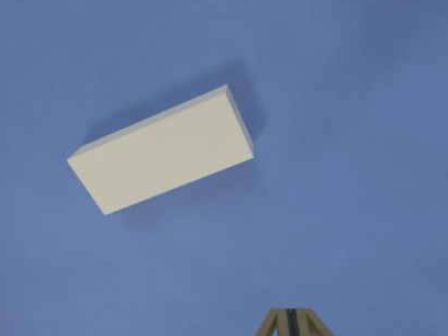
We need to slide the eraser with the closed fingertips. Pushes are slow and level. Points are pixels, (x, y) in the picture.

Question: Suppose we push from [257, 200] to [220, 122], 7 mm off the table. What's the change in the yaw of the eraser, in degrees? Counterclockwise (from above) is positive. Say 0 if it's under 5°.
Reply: 28
